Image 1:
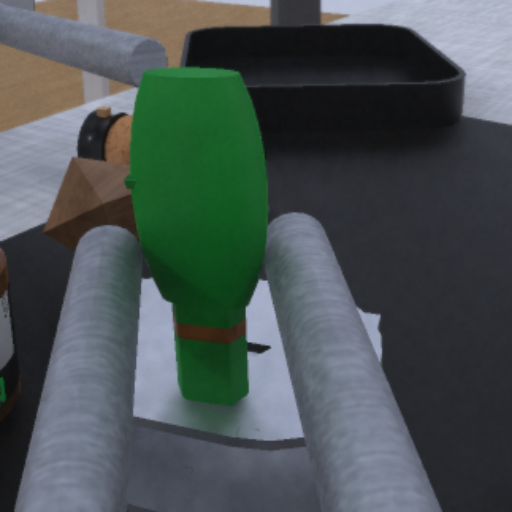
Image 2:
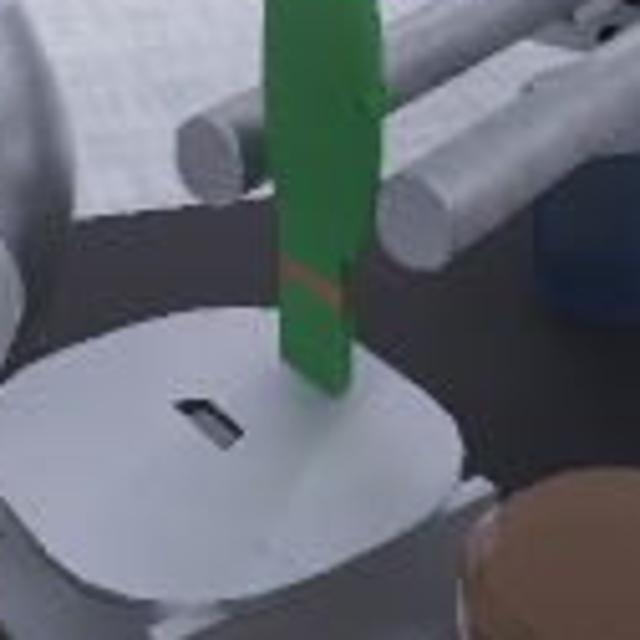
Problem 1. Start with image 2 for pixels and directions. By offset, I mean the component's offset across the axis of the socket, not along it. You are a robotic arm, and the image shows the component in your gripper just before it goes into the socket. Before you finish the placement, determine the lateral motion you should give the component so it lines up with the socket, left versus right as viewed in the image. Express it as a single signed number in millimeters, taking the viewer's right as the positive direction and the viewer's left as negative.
-12.7 mm
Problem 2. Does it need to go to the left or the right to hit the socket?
left
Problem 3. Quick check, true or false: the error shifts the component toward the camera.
False
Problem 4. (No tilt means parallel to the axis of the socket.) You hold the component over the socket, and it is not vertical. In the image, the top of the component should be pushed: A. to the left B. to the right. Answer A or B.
A
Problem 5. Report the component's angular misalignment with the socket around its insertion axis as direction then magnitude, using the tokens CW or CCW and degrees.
CCW 3
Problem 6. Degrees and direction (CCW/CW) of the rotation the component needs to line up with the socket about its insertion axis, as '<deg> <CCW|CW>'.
3 CW
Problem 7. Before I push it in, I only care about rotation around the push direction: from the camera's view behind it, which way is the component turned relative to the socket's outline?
Counterclockwise
